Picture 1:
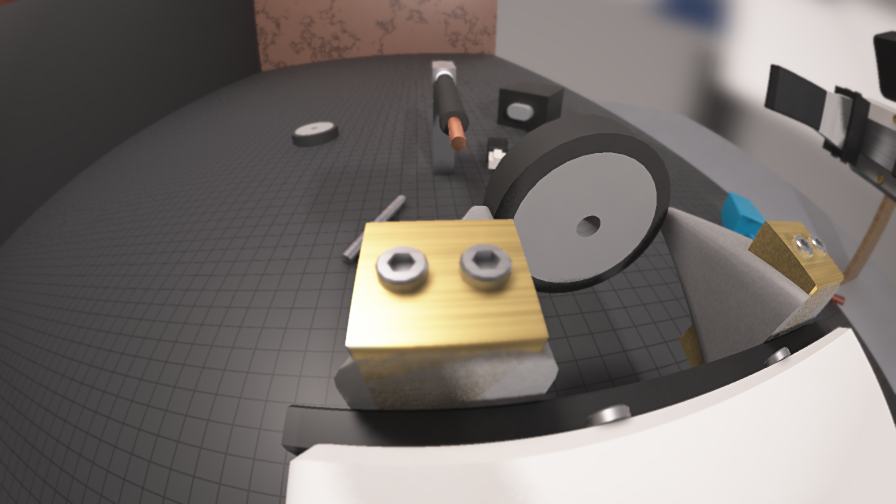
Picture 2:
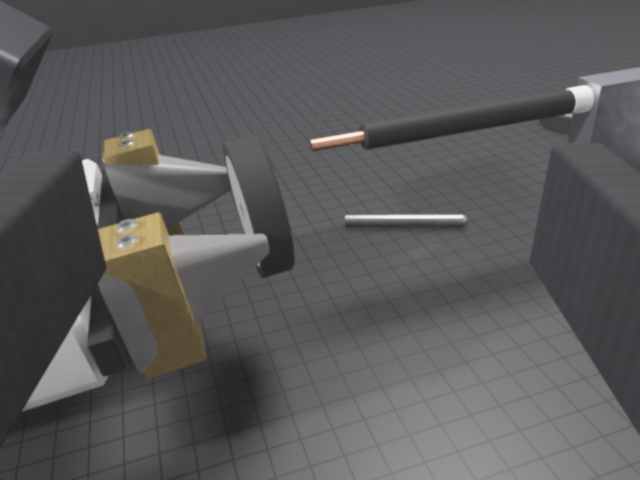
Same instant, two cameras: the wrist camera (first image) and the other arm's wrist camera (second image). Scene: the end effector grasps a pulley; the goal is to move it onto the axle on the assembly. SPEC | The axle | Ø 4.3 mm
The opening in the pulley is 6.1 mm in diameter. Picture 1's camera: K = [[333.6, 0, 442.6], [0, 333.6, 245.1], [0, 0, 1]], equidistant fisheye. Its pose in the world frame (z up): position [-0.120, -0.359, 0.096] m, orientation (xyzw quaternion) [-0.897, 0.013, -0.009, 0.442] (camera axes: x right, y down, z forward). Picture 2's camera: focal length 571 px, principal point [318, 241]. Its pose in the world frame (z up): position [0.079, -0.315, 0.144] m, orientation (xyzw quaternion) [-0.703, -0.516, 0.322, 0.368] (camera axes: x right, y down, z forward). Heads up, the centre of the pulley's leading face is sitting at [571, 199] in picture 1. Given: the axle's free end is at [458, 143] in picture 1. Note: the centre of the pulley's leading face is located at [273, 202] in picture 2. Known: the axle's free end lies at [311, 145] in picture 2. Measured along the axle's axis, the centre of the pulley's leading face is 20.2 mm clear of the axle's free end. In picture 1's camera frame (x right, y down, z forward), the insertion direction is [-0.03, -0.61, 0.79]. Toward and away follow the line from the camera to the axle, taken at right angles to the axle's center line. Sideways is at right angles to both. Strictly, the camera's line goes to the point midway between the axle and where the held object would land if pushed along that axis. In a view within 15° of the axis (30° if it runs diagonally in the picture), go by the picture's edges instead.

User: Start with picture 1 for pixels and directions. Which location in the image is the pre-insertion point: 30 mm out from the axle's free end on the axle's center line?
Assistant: [469, 195]
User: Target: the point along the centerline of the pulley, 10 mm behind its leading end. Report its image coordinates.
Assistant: [587, 225]
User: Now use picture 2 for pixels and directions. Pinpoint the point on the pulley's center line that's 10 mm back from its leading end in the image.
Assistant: [244, 211]
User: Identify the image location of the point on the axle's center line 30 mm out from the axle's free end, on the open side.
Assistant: [230, 159]
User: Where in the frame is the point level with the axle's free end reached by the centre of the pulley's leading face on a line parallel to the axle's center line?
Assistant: [332, 191]
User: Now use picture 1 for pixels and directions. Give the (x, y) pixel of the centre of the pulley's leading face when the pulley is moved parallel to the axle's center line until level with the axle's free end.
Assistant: [548, 166]
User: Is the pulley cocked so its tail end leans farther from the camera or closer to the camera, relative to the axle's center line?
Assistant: farther
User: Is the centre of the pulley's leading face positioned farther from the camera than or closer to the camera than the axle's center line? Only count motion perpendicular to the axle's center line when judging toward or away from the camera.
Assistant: farther
